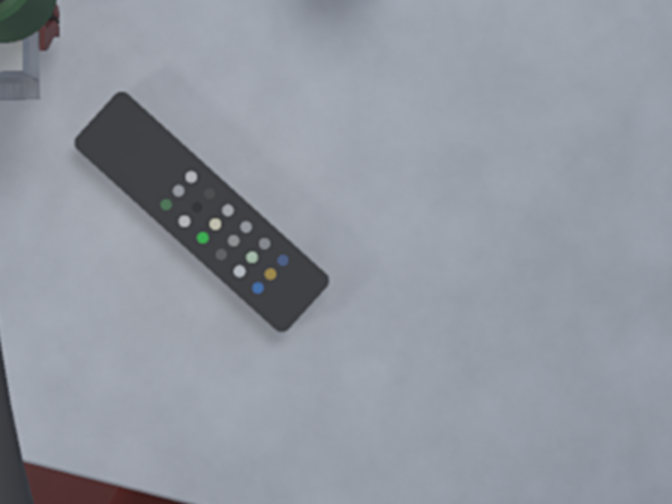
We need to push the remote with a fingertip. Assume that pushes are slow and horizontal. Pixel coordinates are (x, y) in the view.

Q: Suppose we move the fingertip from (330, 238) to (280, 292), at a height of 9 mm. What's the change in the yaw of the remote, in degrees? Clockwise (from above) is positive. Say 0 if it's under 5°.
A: 21
